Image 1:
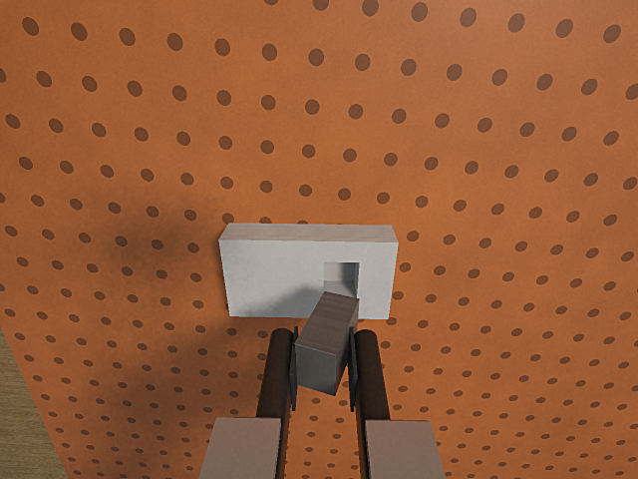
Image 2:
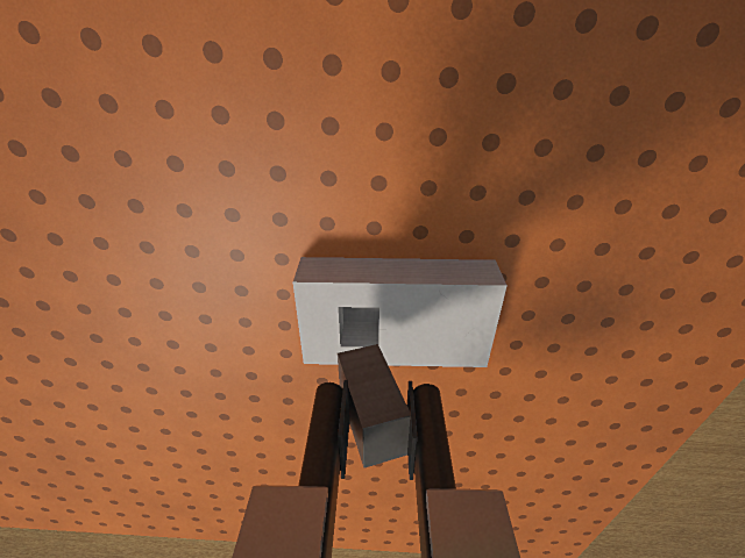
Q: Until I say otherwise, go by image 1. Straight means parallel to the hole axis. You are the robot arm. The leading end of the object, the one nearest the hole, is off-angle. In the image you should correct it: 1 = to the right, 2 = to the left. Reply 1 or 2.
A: 2

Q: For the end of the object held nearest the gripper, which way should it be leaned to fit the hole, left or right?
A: right

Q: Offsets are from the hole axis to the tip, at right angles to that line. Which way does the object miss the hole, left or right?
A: left

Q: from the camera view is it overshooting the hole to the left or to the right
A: to the left
